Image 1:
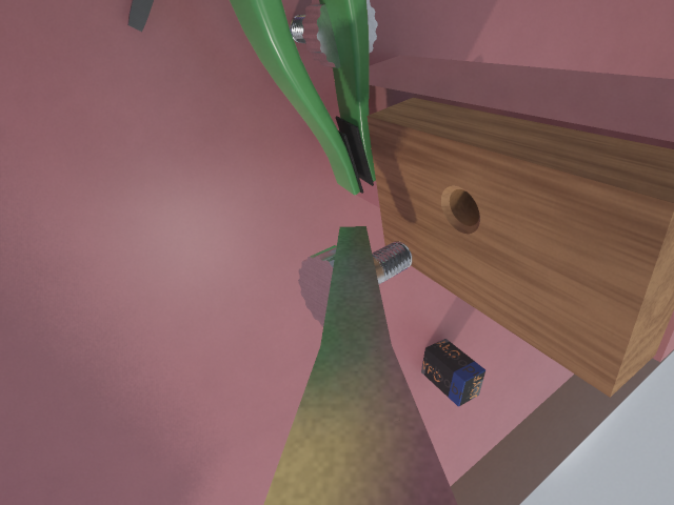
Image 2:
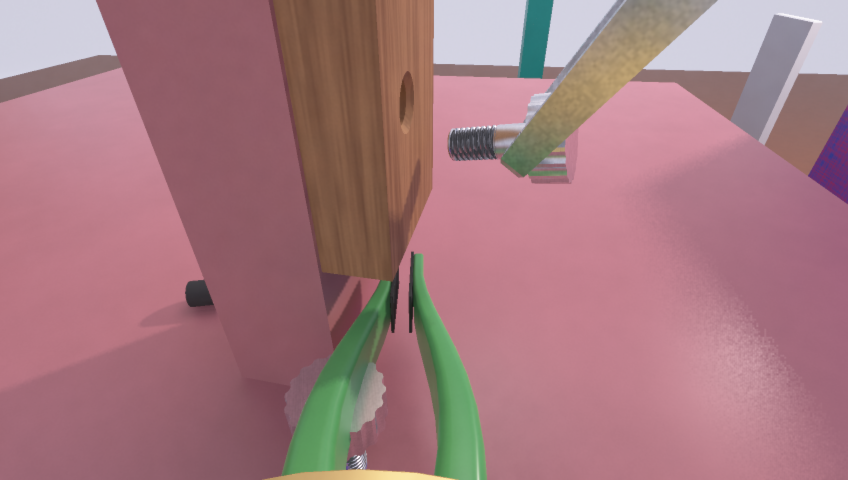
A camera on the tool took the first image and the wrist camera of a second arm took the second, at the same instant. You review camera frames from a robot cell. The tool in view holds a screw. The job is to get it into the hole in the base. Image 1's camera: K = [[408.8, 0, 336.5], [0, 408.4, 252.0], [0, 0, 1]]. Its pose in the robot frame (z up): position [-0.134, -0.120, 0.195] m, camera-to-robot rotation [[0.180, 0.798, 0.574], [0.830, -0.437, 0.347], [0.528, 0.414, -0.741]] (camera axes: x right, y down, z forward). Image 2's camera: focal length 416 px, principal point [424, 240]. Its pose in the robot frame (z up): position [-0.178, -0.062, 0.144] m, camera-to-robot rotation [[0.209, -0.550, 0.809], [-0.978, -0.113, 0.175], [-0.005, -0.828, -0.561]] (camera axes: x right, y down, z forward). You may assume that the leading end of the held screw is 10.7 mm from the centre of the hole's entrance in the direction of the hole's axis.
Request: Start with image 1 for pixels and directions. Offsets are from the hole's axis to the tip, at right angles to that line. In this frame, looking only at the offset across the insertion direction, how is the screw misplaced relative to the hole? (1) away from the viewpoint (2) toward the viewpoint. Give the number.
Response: 1

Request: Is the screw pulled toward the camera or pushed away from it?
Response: pushed

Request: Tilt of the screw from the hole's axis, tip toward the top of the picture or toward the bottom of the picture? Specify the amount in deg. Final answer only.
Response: 1° down

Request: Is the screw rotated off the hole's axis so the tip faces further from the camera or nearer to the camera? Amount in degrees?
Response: 17° further

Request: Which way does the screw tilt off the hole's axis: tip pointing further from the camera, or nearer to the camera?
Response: Further

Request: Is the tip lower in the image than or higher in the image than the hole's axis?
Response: Lower

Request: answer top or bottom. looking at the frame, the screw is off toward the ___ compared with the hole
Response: bottom

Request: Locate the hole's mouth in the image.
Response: [459, 210]

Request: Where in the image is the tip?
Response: [401, 254]

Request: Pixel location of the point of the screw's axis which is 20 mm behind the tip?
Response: [367, 273]

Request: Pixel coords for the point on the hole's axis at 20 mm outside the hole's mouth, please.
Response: [414, 235]

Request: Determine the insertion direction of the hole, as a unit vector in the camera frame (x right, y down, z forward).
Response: [0.83, -0.44, 0.35]

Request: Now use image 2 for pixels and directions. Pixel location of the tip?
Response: [453, 144]

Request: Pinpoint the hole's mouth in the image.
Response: [407, 103]

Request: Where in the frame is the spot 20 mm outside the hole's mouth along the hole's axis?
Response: [475, 107]

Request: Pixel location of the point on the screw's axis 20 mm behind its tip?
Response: [507, 141]

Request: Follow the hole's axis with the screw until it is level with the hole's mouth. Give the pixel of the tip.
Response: [424, 142]

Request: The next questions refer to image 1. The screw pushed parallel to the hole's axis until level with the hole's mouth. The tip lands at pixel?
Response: [421, 243]

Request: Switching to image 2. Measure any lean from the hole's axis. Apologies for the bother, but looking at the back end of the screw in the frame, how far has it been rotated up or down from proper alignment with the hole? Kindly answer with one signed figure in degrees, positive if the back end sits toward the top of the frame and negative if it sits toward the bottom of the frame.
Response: +7°

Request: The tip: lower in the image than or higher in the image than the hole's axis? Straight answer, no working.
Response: Lower
